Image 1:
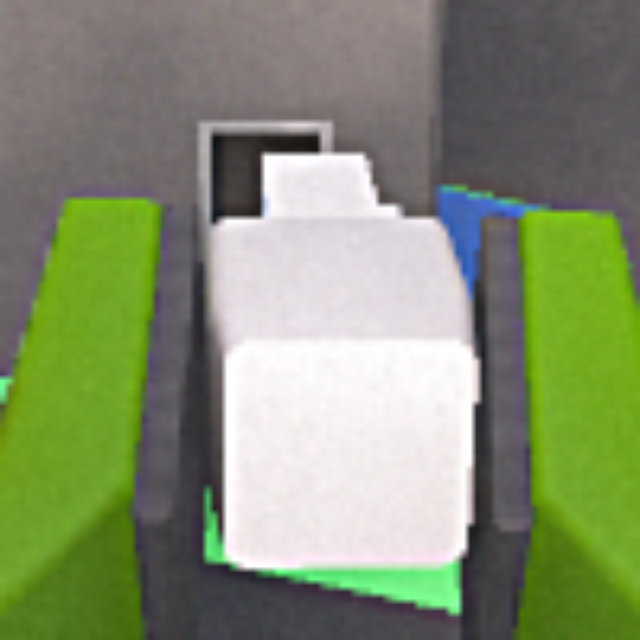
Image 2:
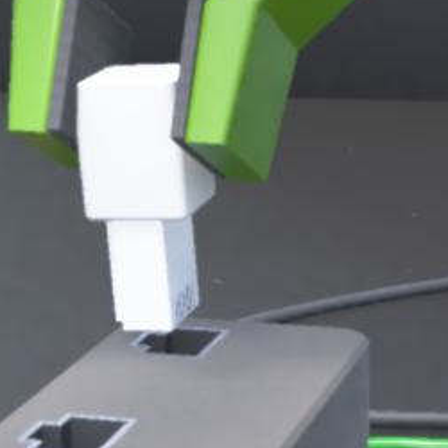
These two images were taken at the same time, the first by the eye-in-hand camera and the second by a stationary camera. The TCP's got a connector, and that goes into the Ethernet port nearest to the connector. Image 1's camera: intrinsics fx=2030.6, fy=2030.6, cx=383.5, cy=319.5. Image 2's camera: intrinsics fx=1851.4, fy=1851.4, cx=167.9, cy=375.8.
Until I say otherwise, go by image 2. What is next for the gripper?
Swing the connector's tail end 4 degrees to the right and 2 degrees away from the viewer, pivoting on its tip. Shift the connector 2.8 mm to the right and 1.0 mm toward the viewer. Then push it straight in.
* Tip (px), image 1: (312, 238)
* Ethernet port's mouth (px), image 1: (266, 218)
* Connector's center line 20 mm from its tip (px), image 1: (332, 359)
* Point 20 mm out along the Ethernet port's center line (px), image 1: (261, 350)
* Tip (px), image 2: (162, 317)
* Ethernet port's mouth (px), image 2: (184, 342)
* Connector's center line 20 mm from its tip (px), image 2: (148, 170)
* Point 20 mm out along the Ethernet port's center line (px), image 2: (181, 194)
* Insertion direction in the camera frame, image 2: [0.02, 0.95, 0.30]
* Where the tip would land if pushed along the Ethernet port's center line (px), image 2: (162, 340)
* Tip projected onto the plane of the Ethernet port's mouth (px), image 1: (311, 219)
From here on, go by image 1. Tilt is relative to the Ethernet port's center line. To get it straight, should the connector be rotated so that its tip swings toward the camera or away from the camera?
Toward the camera
